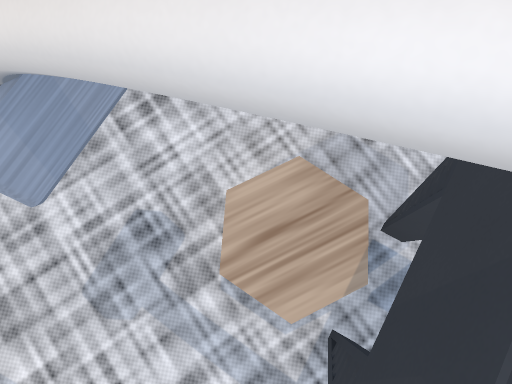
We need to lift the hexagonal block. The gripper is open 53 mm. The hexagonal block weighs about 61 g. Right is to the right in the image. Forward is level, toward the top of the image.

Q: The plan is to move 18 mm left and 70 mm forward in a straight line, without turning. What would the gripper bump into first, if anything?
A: The hexagonal block
